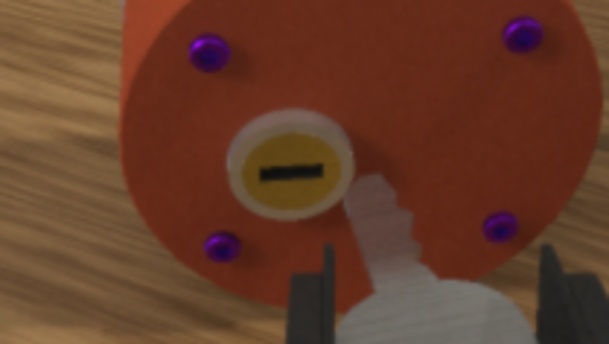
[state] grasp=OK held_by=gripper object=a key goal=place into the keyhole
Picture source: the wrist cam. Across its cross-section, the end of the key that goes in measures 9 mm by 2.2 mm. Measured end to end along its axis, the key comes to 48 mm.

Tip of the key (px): (370, 180)
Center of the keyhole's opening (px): (291, 172)
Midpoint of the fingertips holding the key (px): (434, 329)
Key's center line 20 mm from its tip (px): (405, 277)
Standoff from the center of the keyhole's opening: 7.9 mm
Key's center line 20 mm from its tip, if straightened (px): (390, 278)
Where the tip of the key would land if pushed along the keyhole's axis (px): (363, 146)
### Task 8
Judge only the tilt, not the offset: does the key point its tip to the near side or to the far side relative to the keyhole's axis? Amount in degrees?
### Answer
1 degree to the near side
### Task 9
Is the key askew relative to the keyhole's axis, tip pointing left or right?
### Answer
Left
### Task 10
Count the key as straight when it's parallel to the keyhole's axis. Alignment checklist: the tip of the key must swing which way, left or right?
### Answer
right
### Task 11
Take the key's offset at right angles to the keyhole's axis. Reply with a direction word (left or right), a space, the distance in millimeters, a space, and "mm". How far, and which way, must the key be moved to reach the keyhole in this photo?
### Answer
left 11.1 mm
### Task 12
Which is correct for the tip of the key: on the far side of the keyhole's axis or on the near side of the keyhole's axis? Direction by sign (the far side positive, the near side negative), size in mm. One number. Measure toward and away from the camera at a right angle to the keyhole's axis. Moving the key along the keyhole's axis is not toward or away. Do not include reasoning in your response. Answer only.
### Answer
-2.6
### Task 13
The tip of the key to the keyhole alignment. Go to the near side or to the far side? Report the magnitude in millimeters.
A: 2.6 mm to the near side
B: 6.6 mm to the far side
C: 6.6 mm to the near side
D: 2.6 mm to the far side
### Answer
D
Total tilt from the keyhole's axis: 6 degrees
